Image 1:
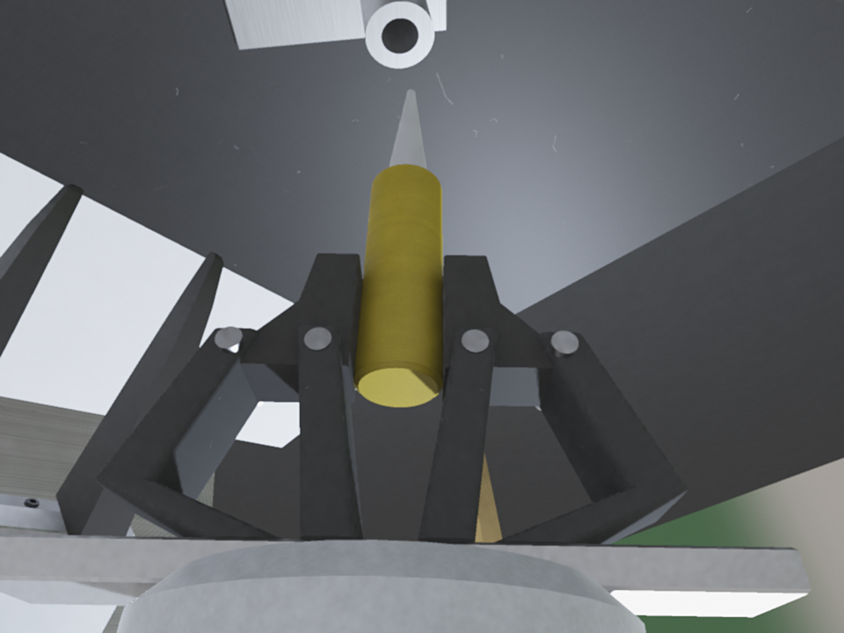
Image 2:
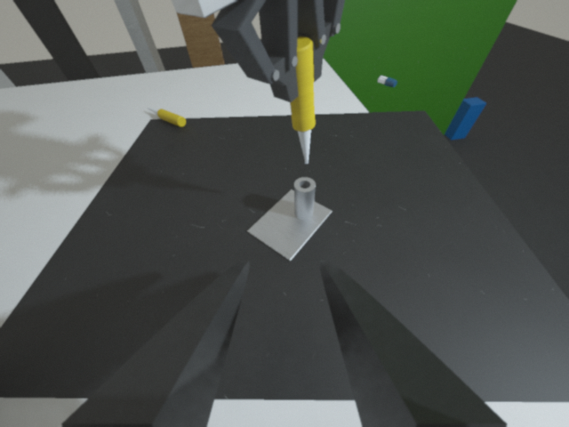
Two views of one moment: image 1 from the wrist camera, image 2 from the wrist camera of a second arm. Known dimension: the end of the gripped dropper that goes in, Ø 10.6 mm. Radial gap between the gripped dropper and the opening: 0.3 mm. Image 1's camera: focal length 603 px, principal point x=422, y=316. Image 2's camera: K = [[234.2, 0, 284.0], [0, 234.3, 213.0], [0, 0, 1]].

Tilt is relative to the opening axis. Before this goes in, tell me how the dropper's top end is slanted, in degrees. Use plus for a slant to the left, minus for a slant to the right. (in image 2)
+5°

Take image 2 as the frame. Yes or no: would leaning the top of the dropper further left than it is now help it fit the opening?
no

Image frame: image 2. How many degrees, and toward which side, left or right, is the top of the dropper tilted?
5 degrees, left

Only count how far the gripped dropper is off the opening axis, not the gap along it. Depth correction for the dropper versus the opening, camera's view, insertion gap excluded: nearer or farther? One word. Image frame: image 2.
farther

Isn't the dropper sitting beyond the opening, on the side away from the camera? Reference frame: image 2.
No

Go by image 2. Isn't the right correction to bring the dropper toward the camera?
No

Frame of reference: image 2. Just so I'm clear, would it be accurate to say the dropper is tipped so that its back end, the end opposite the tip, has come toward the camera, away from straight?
Yes

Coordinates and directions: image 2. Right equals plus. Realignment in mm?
-1 mm

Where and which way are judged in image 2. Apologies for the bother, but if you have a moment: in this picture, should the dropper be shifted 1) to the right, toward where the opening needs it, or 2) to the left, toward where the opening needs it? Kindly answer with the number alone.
2
